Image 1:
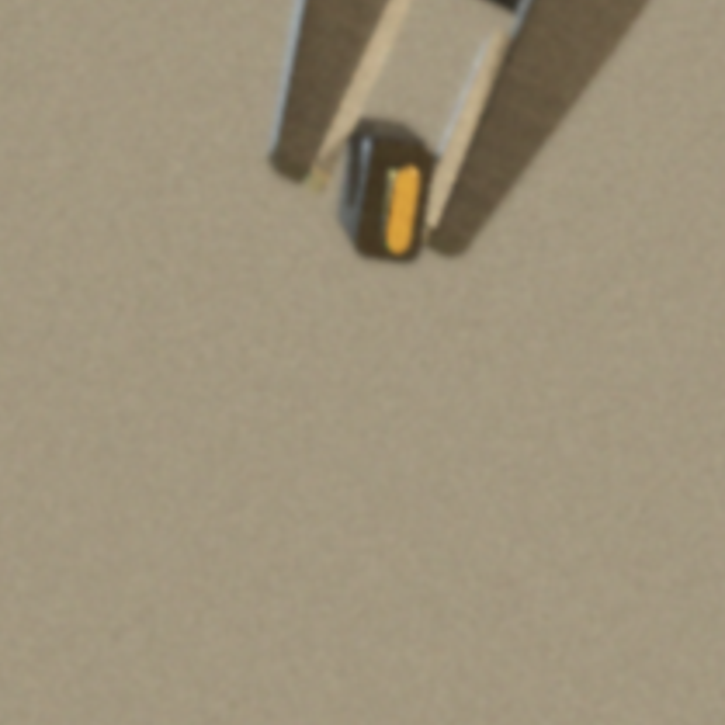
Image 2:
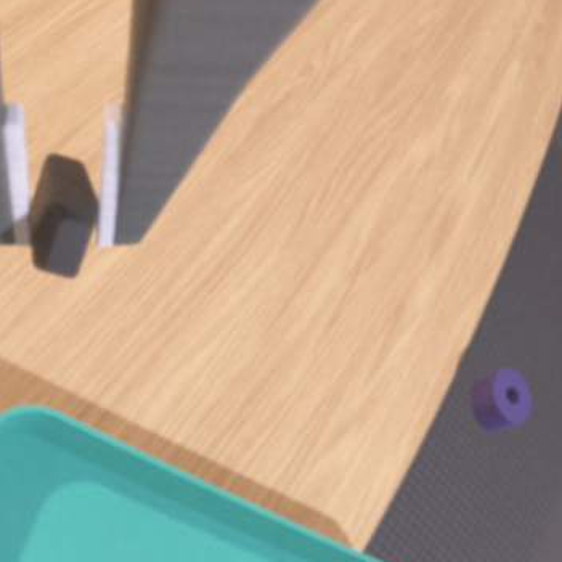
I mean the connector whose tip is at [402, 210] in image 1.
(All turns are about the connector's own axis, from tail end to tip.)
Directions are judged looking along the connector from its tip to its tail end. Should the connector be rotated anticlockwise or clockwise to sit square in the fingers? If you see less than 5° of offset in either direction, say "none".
clockwise

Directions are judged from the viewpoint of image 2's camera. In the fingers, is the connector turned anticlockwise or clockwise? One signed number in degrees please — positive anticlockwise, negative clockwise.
-18

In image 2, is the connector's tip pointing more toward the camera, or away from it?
away

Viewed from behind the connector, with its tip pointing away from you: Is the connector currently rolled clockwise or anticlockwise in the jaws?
clockwise
